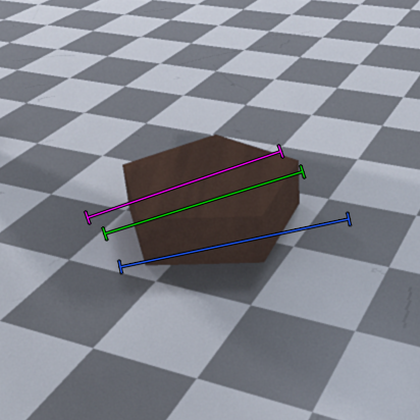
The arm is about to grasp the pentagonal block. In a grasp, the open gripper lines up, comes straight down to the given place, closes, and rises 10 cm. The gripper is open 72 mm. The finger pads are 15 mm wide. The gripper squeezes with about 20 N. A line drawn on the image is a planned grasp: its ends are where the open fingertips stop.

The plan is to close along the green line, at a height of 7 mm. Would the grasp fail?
No
